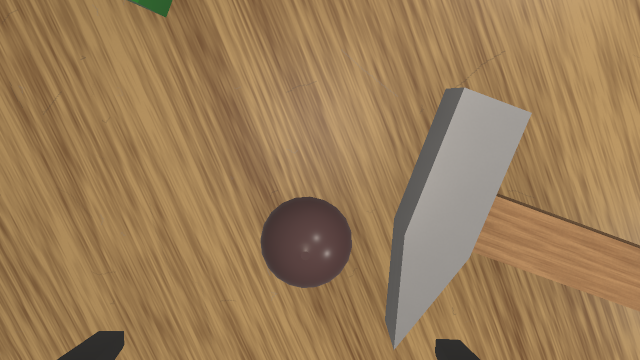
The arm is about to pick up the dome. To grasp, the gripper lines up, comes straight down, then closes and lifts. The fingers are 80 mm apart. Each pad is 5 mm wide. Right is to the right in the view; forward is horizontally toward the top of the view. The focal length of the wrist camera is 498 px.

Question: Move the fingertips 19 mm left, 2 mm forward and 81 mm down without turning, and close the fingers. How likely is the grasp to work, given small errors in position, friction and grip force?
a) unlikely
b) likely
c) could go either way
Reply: c

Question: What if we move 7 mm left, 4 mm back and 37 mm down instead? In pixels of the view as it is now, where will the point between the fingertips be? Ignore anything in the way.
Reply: [267, 298]

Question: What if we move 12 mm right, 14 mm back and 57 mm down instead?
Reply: [323, 301]

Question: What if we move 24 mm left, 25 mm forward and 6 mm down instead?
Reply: [189, 242]

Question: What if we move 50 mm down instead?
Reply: [290, 272]
